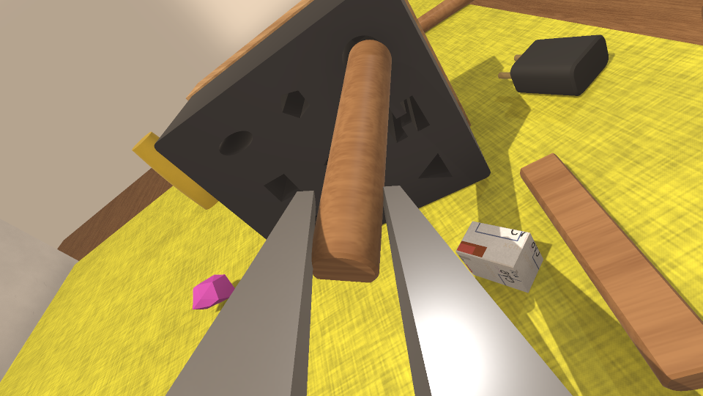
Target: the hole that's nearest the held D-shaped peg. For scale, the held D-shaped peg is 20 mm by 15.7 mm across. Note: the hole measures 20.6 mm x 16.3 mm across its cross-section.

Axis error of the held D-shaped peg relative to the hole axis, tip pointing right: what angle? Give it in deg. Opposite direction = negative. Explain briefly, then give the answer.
Tip at x=370, y=59
50 mm back along its center line: x=360, y=132
If it were straight, that would be at x=374, y=111
The difference has a component of 14.9 px left
At about 2.74 px/mm, that's 14.9 / 2.74 = 5.4 mm
Its rear end leans asin(5.4 / 50) = 6° that way, so its tip points right
Answer: 6
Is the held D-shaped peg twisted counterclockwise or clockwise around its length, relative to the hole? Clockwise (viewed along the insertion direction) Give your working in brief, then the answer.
Across its tip, its midline runs from x=350, y=59 to x=389, y=59
Matched to the hole, that would run from x=354, y=68 to x=386, y=50
So it's rolled about 32° clockwise
Answer: Clockwise
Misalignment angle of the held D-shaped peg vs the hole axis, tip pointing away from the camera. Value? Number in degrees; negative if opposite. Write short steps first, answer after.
Tip at x=370, y=59
50 mm back along its center line: x=360, y=132
If it were straight, that would be at x=374, y=111
The difference has a component of 21.4 px away from the camera
At about 2.42 px/mm, that's 21.4 / 2.42 = 8.8 mm
Its rear end leans asin(8.8 / 50) = 10° that way, so its tip points toward the camera
Answer: -10
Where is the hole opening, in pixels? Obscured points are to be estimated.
x=363, y=58
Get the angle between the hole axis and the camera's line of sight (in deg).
20°
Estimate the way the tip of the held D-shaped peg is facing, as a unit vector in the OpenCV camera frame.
[0.10, -0.78, 0.62]
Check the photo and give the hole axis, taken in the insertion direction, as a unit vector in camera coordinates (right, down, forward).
[0.00, -0.66, 0.75]
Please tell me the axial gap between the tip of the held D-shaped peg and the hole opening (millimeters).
4.5 mm
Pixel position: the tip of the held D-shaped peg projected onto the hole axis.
x=364, y=61
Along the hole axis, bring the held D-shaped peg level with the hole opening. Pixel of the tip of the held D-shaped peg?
x=369, y=55
